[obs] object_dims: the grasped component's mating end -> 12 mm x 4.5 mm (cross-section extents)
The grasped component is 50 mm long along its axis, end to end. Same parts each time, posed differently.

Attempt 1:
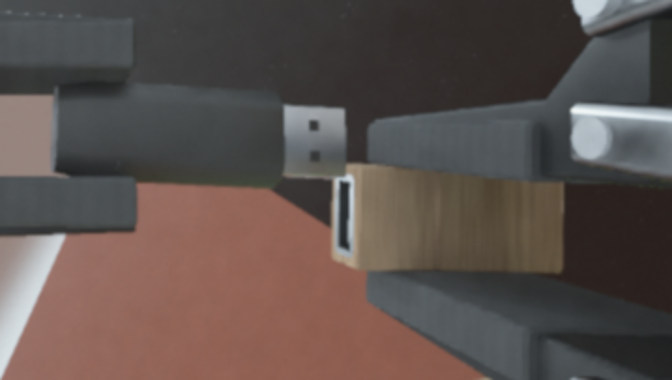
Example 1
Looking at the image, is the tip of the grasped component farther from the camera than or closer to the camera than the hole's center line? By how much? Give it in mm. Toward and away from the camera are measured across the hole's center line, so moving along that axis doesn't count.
closer, 3.6 mm
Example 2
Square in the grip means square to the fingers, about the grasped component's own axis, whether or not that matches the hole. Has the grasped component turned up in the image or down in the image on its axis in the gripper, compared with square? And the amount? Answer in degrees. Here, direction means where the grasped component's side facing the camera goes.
0°
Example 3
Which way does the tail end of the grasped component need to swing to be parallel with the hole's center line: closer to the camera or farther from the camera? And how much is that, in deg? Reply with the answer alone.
farther, 4°
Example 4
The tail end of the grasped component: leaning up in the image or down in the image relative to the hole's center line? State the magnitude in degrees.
up, 2°

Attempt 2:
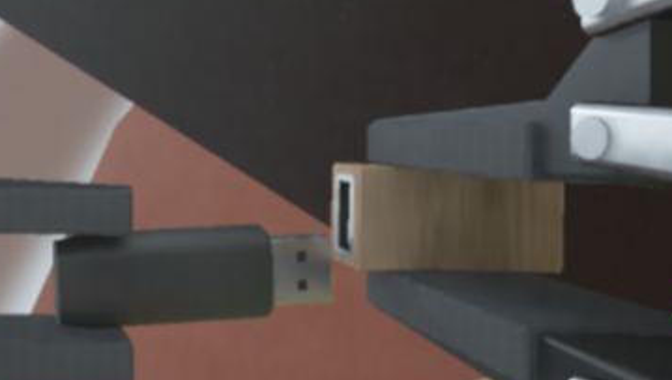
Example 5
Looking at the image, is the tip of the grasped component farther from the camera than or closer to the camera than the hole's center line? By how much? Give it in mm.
farther, 5.3 mm
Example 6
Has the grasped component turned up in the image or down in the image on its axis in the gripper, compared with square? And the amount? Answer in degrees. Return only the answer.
down, 6°
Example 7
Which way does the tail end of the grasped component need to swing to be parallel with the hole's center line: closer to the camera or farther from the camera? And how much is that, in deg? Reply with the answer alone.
farther, 4°
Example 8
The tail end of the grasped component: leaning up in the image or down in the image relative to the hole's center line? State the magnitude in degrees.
down, 4°
